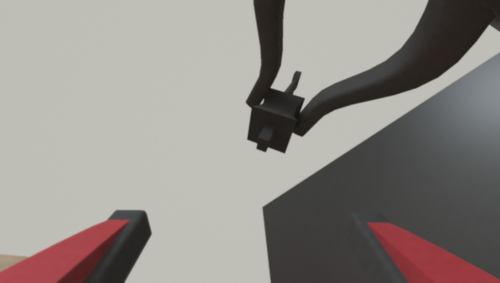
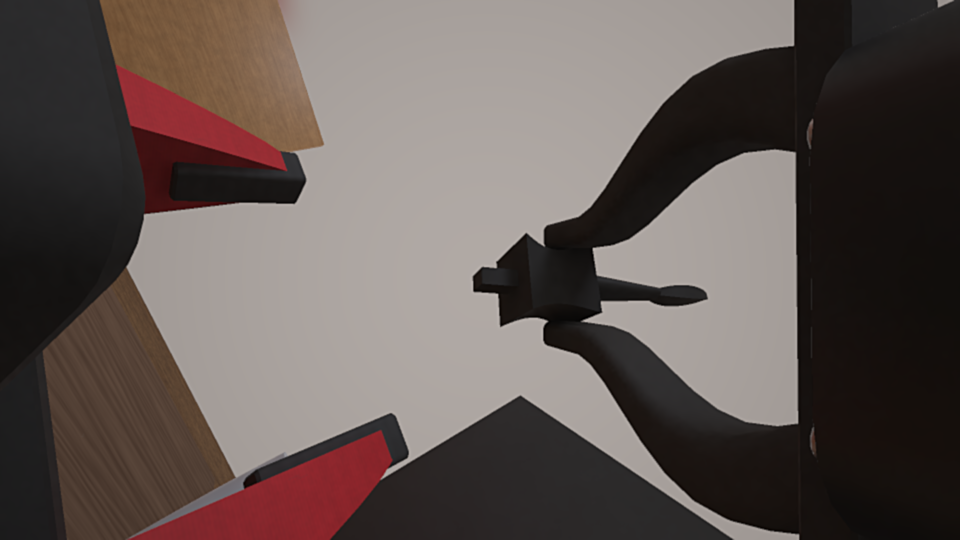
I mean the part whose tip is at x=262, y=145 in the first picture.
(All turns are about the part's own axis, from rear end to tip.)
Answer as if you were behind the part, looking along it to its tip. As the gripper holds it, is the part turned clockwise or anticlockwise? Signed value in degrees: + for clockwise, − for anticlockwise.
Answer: 18
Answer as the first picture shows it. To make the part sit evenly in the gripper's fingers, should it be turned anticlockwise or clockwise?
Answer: clockwise
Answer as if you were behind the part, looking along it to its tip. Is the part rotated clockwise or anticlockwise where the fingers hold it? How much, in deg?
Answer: clockwise, 18°
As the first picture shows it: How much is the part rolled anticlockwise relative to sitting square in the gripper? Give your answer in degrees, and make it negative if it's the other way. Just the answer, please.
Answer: 18
